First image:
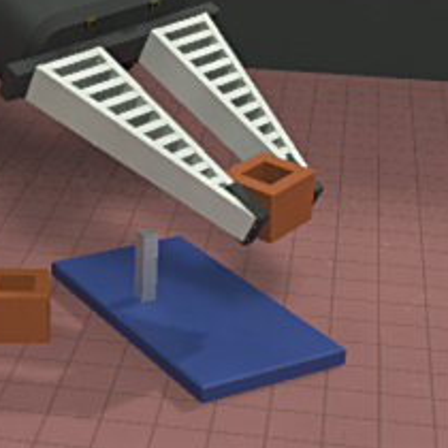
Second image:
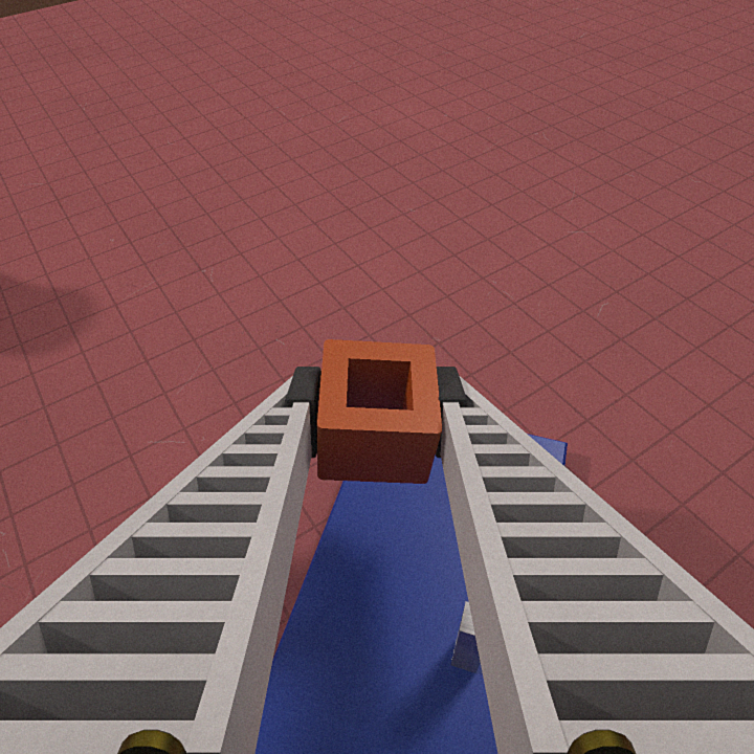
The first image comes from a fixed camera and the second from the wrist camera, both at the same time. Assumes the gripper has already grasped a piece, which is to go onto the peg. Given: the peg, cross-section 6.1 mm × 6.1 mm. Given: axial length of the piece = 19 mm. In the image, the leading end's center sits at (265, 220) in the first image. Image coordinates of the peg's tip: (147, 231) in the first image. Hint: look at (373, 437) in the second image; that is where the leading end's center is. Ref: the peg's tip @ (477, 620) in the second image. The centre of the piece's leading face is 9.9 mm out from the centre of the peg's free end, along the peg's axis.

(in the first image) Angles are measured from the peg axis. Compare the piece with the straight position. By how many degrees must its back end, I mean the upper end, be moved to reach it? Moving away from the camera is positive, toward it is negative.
+6°
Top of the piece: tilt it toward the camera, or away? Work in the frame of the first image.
Away
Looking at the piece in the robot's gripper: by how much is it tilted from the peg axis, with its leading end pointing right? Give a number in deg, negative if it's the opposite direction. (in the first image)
2
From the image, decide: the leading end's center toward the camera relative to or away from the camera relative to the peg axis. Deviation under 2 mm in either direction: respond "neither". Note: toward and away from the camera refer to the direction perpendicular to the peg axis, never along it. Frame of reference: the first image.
Toward
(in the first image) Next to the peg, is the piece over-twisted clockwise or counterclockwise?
counterclockwise
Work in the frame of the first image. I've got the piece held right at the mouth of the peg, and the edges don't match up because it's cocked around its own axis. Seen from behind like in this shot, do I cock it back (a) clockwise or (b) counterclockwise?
a
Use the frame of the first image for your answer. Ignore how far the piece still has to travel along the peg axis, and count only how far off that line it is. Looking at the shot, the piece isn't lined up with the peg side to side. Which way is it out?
Right
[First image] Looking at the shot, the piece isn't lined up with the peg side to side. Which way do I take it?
Left
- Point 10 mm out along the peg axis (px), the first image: (148, 206)
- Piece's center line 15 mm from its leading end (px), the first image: (266, 183)
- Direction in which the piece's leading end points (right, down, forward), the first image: [0.04, 0.78, 0.63]
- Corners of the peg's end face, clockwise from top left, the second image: (465, 601), (494, 609), (489, 639), (459, 630)
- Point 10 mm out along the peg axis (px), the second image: (482, 603)
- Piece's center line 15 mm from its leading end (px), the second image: (378, 396)
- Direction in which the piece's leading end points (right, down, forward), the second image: [-0.08, 0.66, 0.75]
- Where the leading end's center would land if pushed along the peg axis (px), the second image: (374, 459)
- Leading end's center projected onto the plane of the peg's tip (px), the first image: (262, 245)
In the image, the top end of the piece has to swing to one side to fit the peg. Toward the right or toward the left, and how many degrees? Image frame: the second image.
Toward the left, 6°
